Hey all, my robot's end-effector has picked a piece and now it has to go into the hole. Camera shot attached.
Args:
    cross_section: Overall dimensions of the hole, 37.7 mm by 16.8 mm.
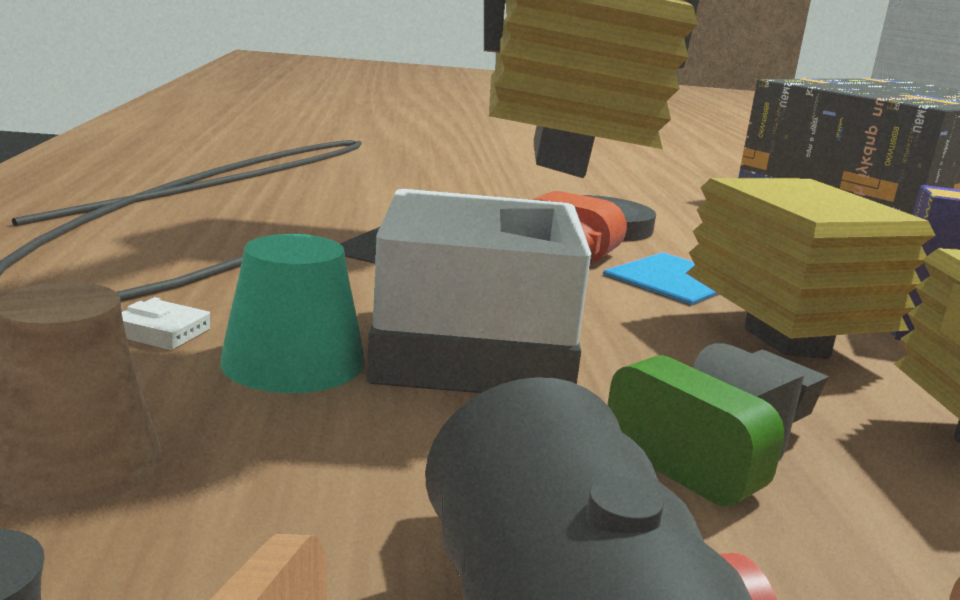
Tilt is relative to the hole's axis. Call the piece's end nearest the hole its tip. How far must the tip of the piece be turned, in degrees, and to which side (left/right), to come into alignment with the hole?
6 degrees, right

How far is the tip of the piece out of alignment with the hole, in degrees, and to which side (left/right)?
6 degrees, left

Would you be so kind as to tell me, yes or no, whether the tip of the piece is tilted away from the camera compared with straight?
Yes

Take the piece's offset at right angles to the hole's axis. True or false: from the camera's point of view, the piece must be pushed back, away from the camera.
False

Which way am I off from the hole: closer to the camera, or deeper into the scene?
Deeper into the scene.

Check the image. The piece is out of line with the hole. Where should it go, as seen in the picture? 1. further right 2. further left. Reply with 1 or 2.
2

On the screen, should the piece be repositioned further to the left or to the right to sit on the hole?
It should be repositioned further to the left.
